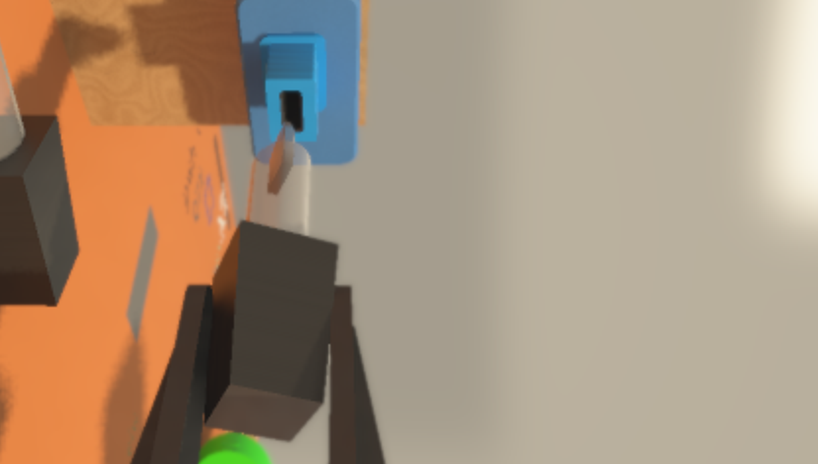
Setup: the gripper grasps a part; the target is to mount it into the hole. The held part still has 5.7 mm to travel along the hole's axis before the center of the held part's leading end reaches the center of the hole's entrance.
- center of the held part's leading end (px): (283,130)
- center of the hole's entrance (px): (291,112)
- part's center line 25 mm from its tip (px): (276,219)
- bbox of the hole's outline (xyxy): [282, 92, 301, 131]
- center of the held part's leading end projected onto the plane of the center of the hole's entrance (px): (284,112)
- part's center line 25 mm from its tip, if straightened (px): (276,219)
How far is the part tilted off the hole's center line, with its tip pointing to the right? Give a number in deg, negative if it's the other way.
0
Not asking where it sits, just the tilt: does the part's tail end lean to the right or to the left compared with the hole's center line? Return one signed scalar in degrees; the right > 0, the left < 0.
0
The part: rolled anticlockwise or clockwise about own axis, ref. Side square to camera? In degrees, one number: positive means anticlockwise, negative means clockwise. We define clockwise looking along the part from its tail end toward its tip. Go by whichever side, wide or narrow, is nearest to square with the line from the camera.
-16
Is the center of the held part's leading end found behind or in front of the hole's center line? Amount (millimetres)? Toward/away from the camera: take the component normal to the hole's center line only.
0.2 mm behind
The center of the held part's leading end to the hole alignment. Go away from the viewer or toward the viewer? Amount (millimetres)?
0.2 mm toward
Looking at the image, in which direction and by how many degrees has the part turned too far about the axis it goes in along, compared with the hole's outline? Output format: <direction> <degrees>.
clockwise 22
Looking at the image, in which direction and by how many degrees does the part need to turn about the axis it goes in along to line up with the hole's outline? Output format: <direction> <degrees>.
counterclockwise 22
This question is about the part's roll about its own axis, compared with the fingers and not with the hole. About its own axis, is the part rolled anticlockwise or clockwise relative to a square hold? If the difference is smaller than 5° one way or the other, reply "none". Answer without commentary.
clockwise
